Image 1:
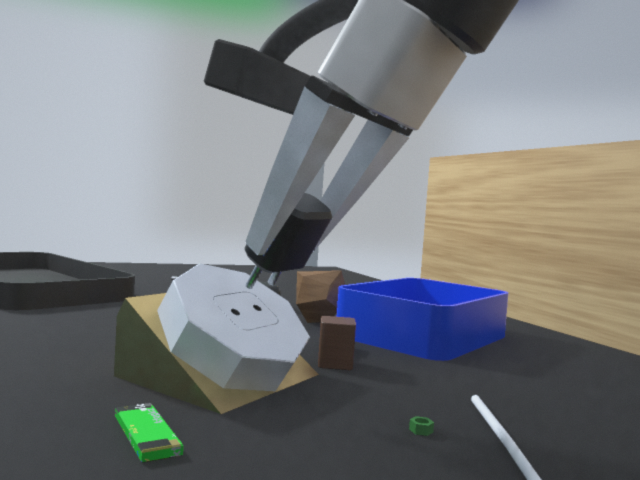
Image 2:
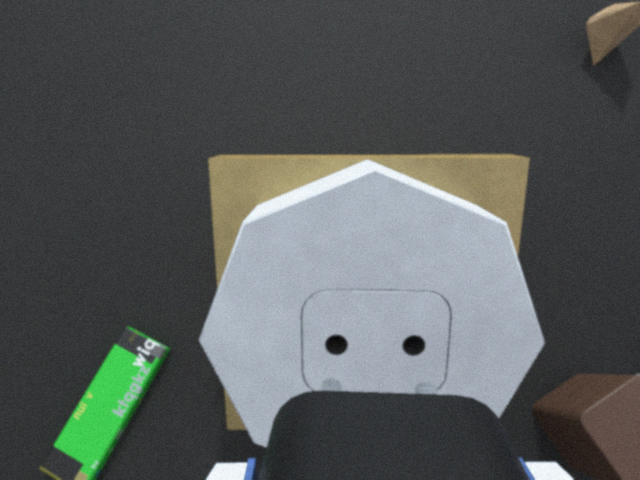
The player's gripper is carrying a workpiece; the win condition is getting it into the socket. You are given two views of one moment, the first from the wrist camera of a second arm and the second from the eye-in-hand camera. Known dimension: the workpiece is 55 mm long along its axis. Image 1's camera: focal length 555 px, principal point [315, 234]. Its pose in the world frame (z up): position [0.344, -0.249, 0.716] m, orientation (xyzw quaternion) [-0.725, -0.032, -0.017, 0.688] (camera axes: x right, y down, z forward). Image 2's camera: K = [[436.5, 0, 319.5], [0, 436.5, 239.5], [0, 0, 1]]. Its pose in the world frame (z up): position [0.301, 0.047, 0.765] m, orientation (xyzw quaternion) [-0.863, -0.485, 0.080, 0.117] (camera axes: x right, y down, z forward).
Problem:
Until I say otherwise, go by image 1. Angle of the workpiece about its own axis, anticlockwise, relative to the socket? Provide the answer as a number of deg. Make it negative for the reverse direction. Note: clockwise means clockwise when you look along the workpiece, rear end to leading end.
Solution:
0

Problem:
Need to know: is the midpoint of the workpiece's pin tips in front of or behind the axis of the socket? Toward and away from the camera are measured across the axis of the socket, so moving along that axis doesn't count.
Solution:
In front

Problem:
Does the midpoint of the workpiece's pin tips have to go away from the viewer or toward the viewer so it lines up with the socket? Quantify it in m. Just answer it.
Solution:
0.001 m away

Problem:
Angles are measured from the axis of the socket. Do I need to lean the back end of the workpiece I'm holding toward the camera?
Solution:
No.

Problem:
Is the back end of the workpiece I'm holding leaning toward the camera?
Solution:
Yes.

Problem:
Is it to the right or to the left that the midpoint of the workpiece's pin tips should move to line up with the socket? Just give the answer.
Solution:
Right

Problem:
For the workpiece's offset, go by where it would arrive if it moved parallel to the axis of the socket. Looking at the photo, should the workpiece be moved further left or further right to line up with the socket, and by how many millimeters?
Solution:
Further right, 1 mm

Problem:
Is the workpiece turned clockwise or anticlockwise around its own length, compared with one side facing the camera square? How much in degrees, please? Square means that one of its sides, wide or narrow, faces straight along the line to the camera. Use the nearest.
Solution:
31° clockwise

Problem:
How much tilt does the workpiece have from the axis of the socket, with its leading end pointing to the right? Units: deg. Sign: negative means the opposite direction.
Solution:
2
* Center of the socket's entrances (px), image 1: [246, 309]
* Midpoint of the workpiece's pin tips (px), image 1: [259, 285]
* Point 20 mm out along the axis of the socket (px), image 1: [263, 282]
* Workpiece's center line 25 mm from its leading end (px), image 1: [279, 248]
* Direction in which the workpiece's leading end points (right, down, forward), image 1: [-0.46, 0.81, 0.35]
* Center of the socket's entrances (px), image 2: [375, 345]
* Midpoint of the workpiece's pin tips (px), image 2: [377, 387]
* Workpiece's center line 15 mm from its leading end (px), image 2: [383, 437]
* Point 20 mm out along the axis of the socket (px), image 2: [384, 394]
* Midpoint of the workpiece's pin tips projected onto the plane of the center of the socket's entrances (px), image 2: [370, 345]
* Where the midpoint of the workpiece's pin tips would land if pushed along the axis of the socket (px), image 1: [245, 310]

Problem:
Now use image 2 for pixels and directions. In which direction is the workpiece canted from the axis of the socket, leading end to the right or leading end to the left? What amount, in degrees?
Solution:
2° right
